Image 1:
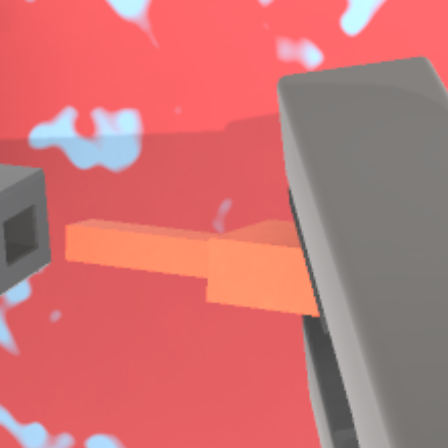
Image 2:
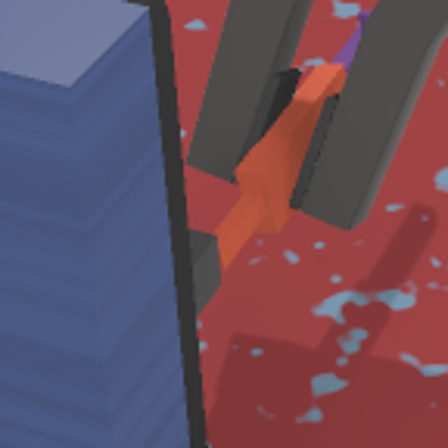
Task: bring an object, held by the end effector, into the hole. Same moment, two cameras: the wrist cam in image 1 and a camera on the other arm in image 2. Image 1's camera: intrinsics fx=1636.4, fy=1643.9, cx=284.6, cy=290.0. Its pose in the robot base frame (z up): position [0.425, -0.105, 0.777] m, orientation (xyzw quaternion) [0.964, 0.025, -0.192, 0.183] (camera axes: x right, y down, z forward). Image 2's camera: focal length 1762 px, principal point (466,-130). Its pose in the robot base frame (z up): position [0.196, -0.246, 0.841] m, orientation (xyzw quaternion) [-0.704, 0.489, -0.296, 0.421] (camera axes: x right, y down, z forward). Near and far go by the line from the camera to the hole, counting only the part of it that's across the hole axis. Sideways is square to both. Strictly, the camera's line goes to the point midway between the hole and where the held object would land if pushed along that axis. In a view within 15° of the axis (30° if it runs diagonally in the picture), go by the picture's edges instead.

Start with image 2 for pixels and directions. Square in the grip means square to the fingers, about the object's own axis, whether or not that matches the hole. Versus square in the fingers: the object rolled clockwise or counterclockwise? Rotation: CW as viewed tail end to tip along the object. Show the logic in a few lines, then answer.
Across its tip, its midline runs from (205,258) to (222,259)
Square in the fingers, that would run from (205,255) to (222,262)
So it's rolled about 22° clockwise
Answer: clockwise
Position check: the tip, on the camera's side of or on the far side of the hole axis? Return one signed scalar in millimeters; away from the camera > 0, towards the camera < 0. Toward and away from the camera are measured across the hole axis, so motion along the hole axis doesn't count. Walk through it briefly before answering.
Image 2: tip at (213,258), hole at (196,252)
Image 1: tip at (77,239), hole at (21,235)
Let g be the gap along the axis, d the offset away from image 2's camera, and s the offset to the right in image 2
s ≈ 2.6 mm
In image 2 it looks 0.7 mm out along the axis: 0.75 g - 0.66 d = 0.7
In image 1 it looks 4.2 mm out along the axis: 0.86 g + 0.3 d + 0.41 s = 4.2
Solving: g = 2.9 mm, d = 2.2 mm
Answer: 2.2
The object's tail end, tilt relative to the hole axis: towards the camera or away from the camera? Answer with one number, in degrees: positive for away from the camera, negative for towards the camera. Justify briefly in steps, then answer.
Tip at (213,258)
30 mm back along its center line: (304,138)
If it were straight, that would be at (304,138)
The difference has a component of 0.0 px away from the camera
At about 4.71 px/mm, that's 0.0 / 4.71 = 0.0 mm
Its tail end leans asin(0.0 / 30) = 0° that way
Answer: 0
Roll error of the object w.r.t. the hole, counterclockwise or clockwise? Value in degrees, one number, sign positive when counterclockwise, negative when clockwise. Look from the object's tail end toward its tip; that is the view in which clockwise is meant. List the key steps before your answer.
Across its tip, its midline runs from (205,258) to (222,259)
Matched to the hole, that would run from (205,256) to (222,261)
So it's rolled about 11° clockwise
Answer: -11
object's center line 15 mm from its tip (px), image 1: (260,261)
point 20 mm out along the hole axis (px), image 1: (269,265)
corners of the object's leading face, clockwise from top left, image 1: (65,224), (89,218), (88,253), (64,259)
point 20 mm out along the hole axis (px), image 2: (260,168)
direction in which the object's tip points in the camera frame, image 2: [-0.35, 0.44, -0.83]
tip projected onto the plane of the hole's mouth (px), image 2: (204,271)
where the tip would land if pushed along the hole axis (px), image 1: (44,235)
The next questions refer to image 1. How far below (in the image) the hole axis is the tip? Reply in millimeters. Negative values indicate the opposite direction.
-0.2
